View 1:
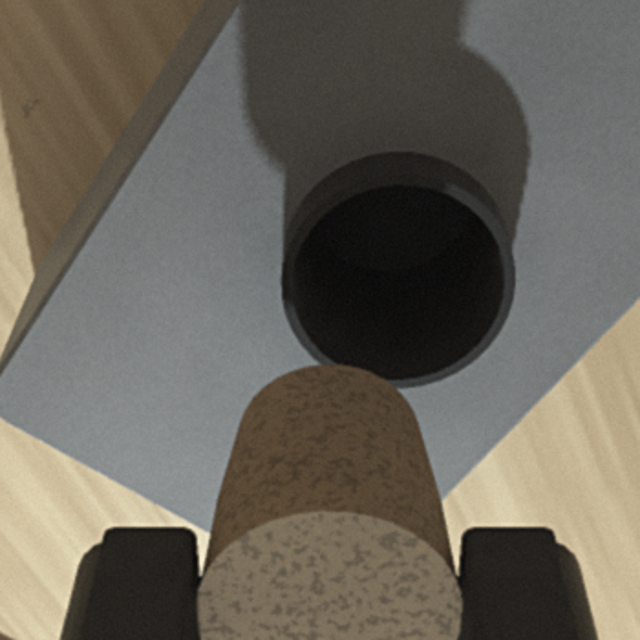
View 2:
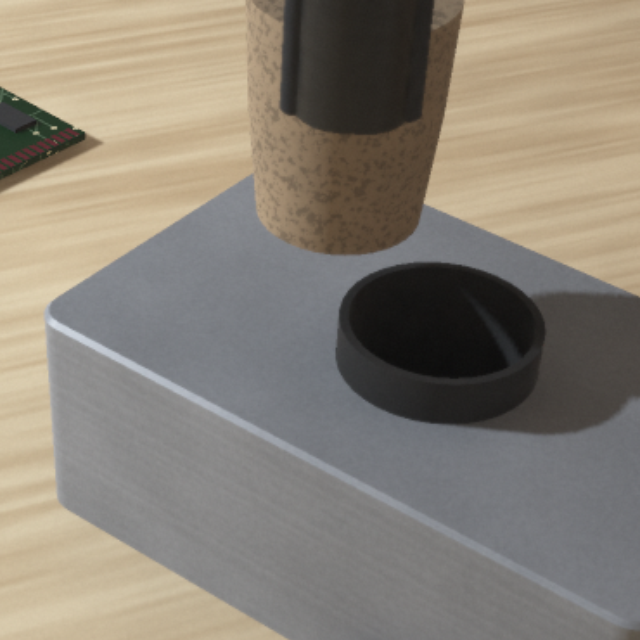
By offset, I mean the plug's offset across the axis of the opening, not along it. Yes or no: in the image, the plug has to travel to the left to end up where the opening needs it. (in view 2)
No
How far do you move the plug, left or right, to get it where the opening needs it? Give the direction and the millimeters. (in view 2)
16 mm right
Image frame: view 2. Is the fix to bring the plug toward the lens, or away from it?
Toward the lens, 7 mm.
